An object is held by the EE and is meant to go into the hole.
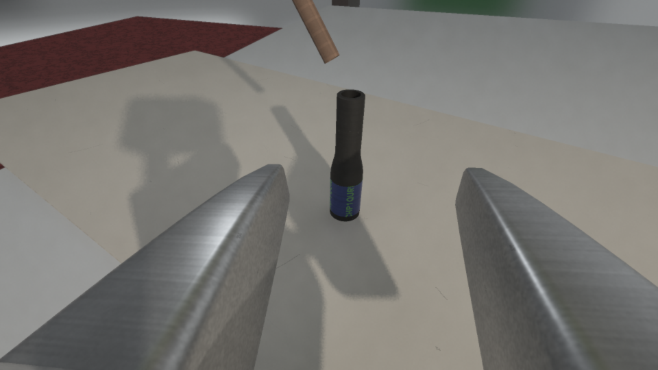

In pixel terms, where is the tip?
(332, 59)
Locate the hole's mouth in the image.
(351, 94)
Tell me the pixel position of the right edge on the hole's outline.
(361, 94)
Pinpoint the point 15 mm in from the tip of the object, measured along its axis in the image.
(316, 29)
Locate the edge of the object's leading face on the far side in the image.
(333, 59)
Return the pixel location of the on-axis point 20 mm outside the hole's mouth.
(353, 50)
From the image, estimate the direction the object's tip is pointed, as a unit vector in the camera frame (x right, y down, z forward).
[0.48, 0.84, 0.26]
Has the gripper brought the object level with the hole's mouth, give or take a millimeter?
no
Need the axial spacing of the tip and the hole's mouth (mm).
13.2
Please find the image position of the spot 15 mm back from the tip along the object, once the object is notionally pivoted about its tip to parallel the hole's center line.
(332, 25)
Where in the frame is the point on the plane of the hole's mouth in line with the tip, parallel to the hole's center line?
(331, 86)
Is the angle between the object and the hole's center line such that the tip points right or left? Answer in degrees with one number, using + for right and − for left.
30
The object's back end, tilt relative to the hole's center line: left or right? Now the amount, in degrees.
30° left
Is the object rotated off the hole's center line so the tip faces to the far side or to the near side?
near side
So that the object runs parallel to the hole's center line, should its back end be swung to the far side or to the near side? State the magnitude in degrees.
19° to the near side
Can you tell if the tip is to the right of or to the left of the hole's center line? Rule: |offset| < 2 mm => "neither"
left
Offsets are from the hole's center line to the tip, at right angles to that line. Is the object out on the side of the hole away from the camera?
Yes
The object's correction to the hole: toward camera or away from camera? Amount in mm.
Toward camera, 9.9 mm.
